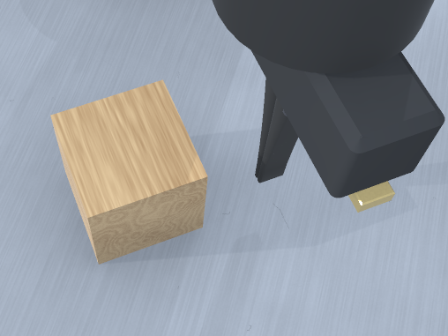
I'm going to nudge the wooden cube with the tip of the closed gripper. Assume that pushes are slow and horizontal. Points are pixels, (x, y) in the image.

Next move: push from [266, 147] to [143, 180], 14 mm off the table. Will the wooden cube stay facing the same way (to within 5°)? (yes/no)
yes
